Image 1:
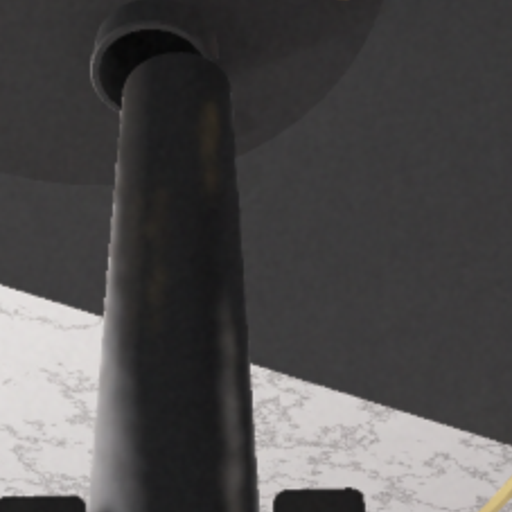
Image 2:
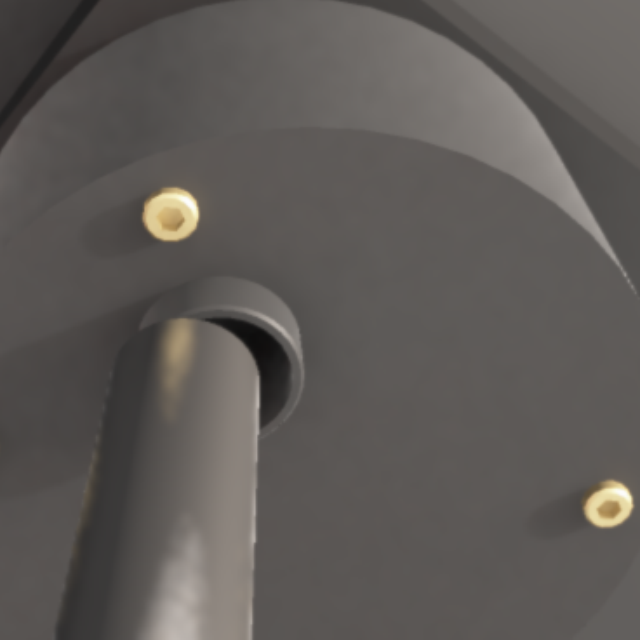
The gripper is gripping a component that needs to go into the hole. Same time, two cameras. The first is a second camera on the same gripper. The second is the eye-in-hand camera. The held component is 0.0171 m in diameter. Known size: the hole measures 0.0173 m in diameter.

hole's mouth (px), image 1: [153, 74]
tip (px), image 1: [177, 95]
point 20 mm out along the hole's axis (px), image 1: [141, 156]
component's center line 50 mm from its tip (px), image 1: [175, 370]
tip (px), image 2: [184, 383]
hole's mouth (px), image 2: [219, 380]
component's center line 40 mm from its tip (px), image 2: [154, 630]
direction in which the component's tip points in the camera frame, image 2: [-0.03, -0.37, 0.93]
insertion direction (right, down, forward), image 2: [-0.08, -0.40, 0.91]
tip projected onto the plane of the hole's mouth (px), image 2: [185, 367]
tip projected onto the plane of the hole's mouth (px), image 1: [178, 83]
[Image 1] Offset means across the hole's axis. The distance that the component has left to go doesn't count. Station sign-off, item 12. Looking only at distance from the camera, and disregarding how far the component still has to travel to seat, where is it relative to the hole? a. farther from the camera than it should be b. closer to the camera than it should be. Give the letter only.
a
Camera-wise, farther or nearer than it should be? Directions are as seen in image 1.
Farther
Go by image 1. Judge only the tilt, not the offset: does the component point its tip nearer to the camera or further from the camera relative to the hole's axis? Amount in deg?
nearer, 1 deg
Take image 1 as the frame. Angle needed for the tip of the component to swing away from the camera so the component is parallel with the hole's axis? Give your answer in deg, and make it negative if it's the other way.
+1
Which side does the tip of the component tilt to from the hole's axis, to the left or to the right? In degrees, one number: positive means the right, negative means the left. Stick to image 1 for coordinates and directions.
-4
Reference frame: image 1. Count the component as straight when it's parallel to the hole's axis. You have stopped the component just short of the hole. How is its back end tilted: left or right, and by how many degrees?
Right, 4°
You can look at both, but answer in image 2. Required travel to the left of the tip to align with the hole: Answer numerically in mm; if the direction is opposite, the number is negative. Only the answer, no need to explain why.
-4.0
